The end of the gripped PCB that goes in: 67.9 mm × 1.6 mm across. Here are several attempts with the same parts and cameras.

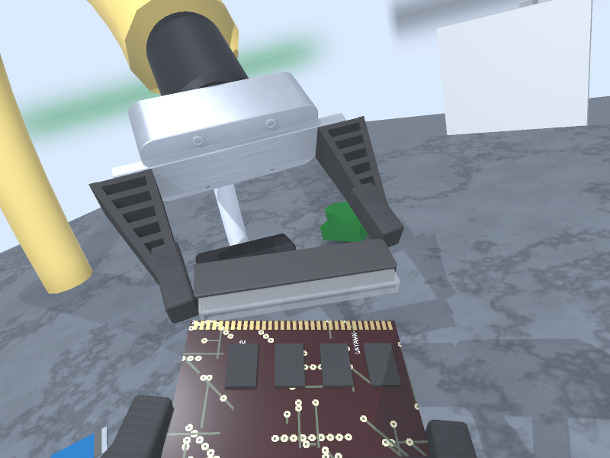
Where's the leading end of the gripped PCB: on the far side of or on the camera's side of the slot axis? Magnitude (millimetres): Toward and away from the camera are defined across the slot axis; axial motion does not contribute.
2.1 mm to the camera's side

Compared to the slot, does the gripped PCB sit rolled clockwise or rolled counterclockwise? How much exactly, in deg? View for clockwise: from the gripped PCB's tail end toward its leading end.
4° clockwise

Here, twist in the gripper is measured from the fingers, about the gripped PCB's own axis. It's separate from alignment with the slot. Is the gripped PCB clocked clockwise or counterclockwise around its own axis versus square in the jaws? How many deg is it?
1° clockwise

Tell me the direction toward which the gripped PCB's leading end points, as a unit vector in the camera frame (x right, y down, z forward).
[-0.05, -0.62, 0.78]

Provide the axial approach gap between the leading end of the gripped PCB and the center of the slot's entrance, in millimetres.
8.8

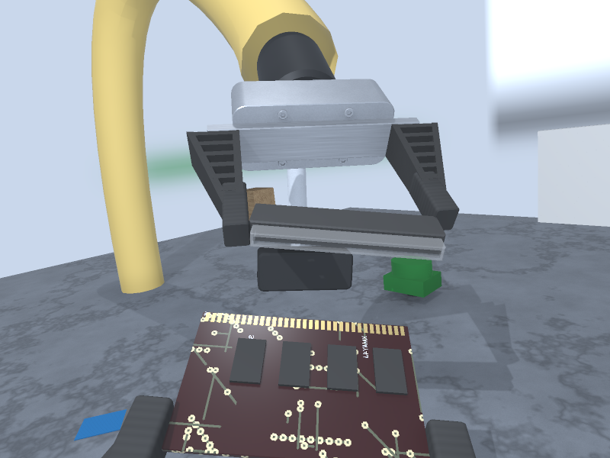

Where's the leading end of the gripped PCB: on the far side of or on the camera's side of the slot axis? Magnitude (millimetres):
13.4 mm to the far side

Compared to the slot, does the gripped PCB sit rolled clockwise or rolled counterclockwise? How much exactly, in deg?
0°

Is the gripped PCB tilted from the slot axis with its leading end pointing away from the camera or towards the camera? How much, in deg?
12° towards

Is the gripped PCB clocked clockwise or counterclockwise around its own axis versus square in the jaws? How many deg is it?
0°

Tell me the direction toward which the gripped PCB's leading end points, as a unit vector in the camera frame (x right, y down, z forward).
[0.05, -0.64, 0.77]

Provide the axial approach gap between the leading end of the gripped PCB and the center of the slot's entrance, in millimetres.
25.2

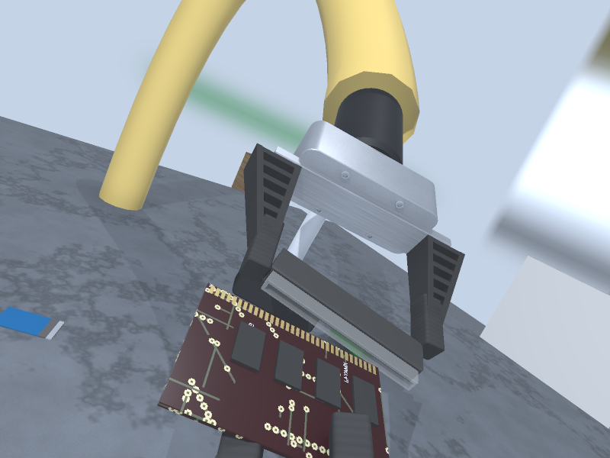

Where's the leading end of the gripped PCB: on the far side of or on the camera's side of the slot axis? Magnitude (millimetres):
13.0 mm to the camera's side

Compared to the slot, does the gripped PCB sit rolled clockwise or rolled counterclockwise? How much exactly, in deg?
1° clockwise

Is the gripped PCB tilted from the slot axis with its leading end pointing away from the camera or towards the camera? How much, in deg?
4° towards

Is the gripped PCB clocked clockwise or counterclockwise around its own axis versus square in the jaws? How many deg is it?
29° clockwise

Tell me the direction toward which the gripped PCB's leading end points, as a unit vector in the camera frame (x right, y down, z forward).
[0.05, -0.52, 0.85]

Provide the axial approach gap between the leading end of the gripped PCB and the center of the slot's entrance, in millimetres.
19.4

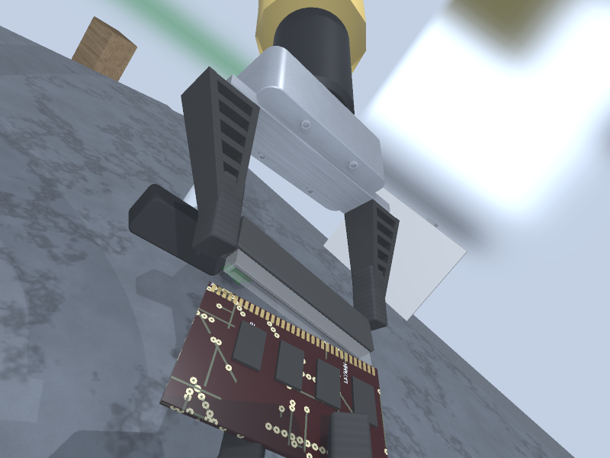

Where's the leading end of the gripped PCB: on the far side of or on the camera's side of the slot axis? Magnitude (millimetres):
3.4 mm to the camera's side

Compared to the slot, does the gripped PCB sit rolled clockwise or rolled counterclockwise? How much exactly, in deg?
15° counterclockwise

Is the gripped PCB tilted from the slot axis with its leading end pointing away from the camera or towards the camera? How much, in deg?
5° away

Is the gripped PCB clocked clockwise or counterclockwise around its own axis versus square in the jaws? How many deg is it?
31° clockwise

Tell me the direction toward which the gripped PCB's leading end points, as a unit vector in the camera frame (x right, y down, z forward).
[0.05, -0.52, 0.85]

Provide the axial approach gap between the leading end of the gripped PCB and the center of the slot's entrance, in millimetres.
5.0

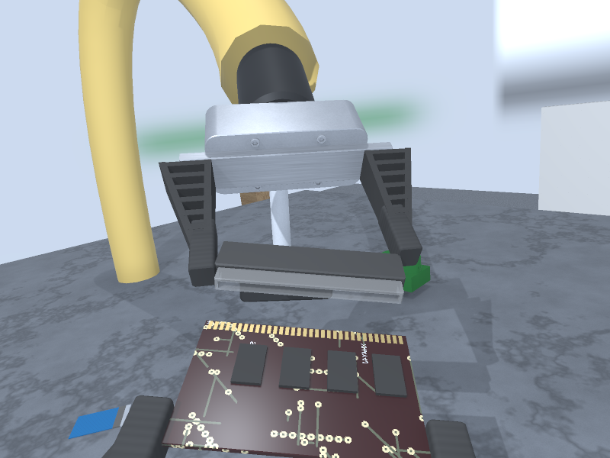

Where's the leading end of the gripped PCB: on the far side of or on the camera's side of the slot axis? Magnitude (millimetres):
0.0 mm

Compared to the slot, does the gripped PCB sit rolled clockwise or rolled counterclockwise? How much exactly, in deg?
0°

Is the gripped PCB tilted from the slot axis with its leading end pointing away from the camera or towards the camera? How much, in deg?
0°

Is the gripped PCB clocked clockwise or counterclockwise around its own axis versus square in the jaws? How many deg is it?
0°

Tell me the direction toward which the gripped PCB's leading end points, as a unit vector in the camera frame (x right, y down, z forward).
[0.05, -0.52, 0.85]

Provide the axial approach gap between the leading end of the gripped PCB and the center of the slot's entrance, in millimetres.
19.8
